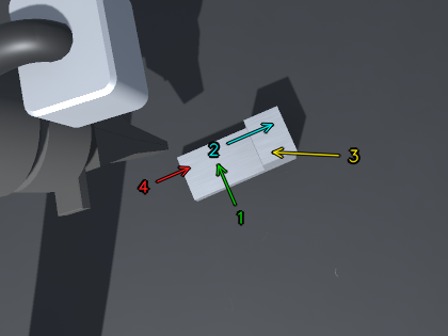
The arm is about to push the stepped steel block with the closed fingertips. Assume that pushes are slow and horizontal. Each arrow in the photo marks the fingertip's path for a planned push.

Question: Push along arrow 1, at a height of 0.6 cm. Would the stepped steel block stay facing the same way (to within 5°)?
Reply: No.
